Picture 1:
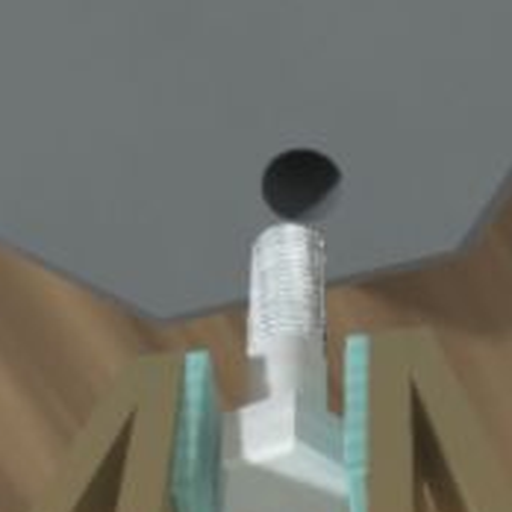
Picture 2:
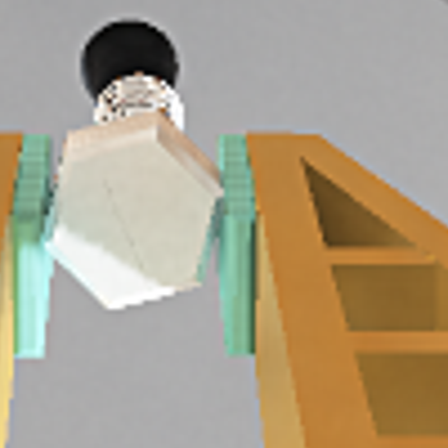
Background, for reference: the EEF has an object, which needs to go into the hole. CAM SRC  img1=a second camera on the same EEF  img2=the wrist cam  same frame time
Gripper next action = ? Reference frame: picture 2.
Tilt the object's tail end 6 deg away from the viewer, pivoting on its tip. Move the object 0.7 mm to the left. Then guide it straight in.
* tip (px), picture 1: (289, 253)
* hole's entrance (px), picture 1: (302, 185)
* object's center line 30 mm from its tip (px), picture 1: (284, 490)
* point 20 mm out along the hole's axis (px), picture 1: (295, 297)
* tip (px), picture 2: (138, 117)
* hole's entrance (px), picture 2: (129, 67)
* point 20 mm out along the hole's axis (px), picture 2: (127, 150)
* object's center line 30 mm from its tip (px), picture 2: (134, 214)
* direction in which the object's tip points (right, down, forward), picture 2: [0.01, -0.14, 0.99]
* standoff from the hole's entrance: 12.5 mm
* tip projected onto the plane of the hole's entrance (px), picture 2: (139, 67)
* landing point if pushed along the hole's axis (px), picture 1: (293, 186)
